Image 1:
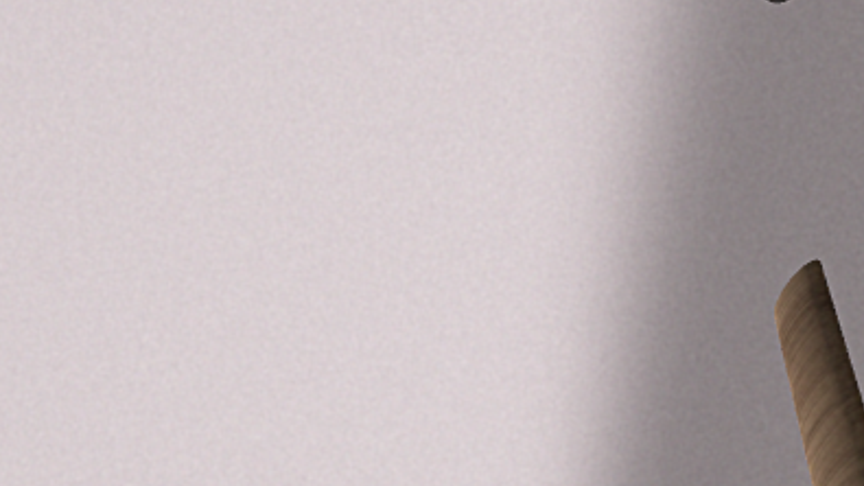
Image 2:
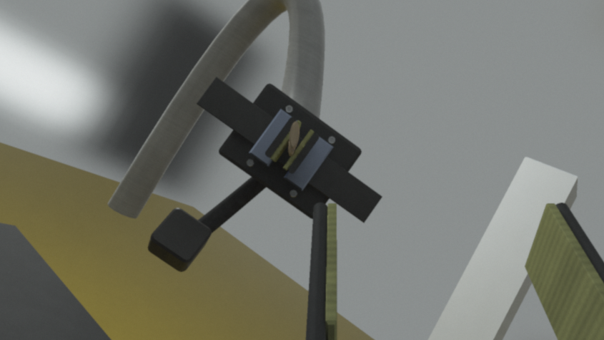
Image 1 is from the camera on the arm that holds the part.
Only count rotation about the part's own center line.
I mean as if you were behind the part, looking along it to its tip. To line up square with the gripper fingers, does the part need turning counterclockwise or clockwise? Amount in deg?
29° counterclockwise
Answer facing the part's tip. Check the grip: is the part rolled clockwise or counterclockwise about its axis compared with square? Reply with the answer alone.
Counterclockwise
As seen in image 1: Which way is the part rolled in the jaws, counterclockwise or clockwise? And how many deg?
29° clockwise
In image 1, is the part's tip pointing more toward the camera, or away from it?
Away
